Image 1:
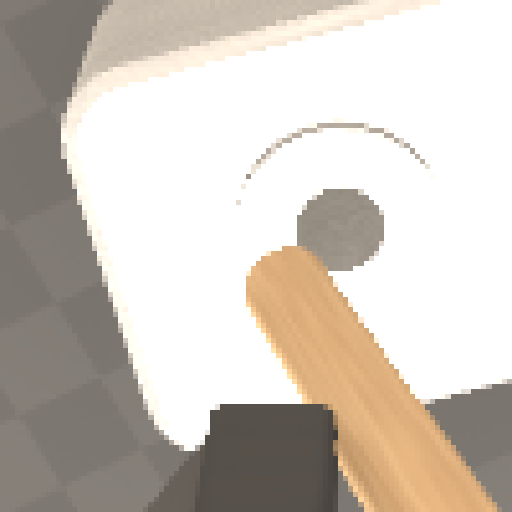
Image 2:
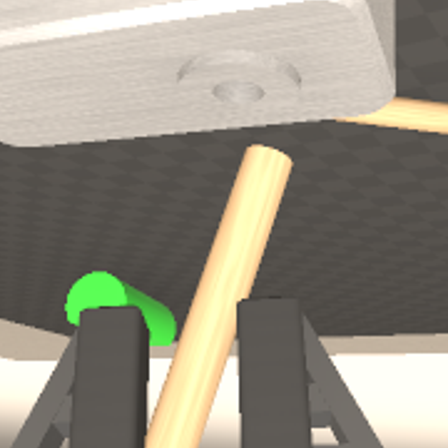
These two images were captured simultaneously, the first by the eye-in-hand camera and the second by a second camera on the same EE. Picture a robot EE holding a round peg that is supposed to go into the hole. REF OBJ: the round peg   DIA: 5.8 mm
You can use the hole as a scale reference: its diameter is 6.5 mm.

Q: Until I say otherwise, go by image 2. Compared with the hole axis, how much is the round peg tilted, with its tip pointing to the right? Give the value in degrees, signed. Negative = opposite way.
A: 15
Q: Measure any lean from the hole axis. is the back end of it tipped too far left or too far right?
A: left
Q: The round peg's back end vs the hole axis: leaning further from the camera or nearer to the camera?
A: nearer
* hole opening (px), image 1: (340, 229)
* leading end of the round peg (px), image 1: (284, 286)
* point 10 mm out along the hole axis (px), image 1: (347, 286)
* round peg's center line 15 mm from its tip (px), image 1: (354, 394)
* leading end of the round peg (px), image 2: (269, 157)
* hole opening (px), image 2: (238, 92)
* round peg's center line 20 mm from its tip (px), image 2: (215, 312)
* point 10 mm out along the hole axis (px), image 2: (234, 167)
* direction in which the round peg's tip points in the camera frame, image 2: [0.33, -0.90, 0.29]
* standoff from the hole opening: 8.8 mm
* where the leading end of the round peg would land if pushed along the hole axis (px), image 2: (271, 91)
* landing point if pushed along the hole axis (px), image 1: (282, 236)
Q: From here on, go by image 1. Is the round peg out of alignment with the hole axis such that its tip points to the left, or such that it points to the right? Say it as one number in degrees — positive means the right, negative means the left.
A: -15
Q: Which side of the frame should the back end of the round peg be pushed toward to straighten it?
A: Left
